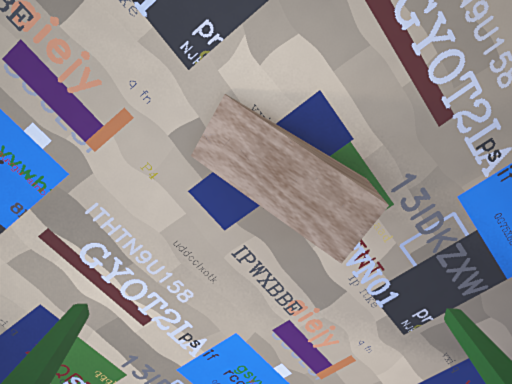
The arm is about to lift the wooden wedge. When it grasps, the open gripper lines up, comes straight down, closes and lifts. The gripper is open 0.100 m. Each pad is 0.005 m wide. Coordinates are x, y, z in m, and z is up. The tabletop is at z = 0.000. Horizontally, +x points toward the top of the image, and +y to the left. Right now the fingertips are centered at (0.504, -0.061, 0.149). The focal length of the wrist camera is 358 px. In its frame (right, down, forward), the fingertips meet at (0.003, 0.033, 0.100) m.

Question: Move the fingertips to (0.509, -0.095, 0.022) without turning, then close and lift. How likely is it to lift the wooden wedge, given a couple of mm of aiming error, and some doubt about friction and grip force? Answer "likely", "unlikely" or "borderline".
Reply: unlikely

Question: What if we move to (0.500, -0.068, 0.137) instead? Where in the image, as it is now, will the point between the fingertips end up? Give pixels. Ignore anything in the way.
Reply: (290, 293)

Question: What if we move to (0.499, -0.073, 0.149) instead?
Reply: (311, 322)
